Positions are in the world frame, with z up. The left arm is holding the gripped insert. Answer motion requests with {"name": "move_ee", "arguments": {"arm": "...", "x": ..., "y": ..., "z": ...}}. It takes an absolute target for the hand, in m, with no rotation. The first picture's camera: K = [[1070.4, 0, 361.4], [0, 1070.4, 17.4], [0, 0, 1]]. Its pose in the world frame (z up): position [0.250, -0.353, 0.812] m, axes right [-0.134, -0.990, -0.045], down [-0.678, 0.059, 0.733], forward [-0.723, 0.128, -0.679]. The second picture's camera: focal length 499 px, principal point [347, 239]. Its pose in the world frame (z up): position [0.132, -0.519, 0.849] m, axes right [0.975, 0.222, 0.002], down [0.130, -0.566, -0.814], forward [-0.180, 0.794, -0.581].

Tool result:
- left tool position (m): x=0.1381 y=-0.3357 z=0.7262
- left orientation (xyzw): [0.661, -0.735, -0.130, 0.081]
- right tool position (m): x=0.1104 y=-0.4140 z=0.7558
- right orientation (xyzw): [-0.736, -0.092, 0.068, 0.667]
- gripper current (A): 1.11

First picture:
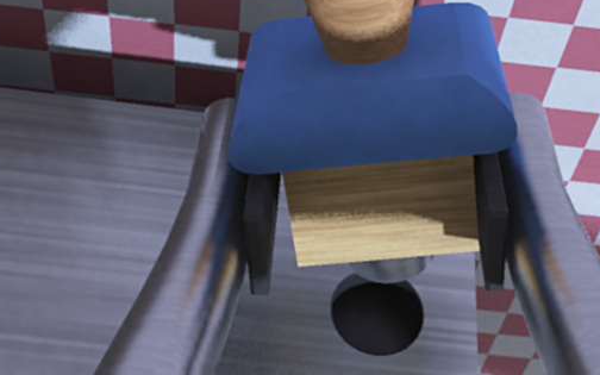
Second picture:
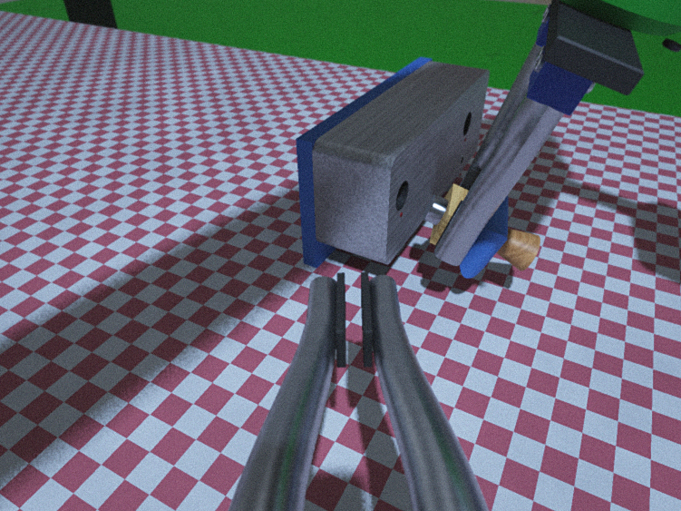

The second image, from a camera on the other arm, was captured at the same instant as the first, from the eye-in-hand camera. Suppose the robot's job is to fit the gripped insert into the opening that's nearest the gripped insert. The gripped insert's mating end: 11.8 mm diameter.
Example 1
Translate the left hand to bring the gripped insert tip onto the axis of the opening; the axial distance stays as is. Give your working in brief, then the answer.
Now at x=0.1381 y=-0.3357 z=0.7262
Move by x=0.0000 y=-0.0001 z=0.0018
x: 0.1381 + 0.0000 = 0.1381
y: -0.3357 - 0.0001 = -0.3358
z: 0.7262 + 0.0018 = 0.7280
Answer: {"name": "move_ee", "arguments": {"arm": "left", "x": 0.1381, "y": -0.3358, "z": 0.7280}}
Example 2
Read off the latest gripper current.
1.11 A
